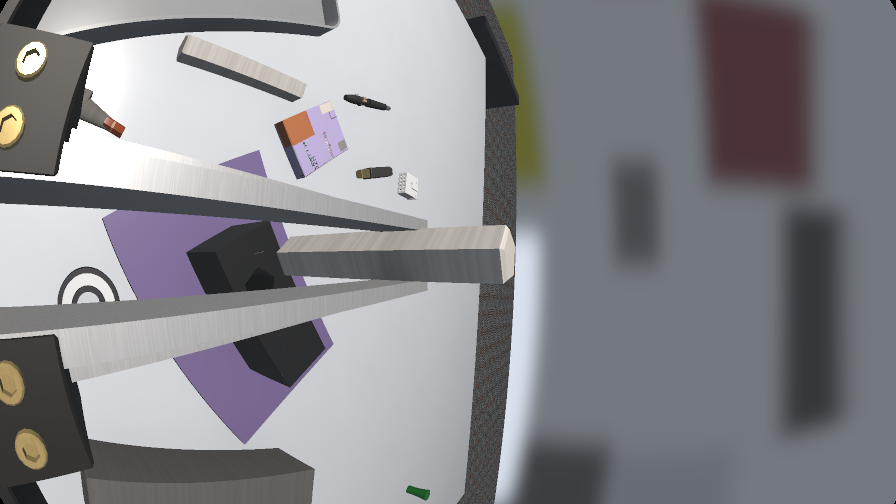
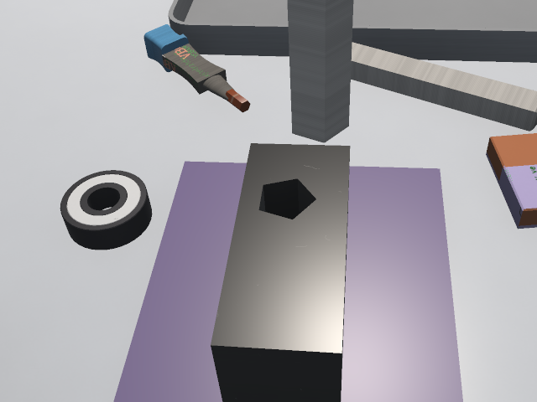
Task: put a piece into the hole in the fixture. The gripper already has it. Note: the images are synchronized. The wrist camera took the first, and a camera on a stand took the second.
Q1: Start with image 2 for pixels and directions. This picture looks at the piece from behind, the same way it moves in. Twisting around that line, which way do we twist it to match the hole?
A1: Counterclockwise.
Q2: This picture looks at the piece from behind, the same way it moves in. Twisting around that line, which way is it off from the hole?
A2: Clockwise.
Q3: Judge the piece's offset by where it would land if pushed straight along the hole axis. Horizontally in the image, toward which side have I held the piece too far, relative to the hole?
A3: The right.
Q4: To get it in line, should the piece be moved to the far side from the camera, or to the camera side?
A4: To the camera side, 10.2 mm.
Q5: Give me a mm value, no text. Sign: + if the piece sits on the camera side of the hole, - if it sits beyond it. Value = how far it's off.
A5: -10.2
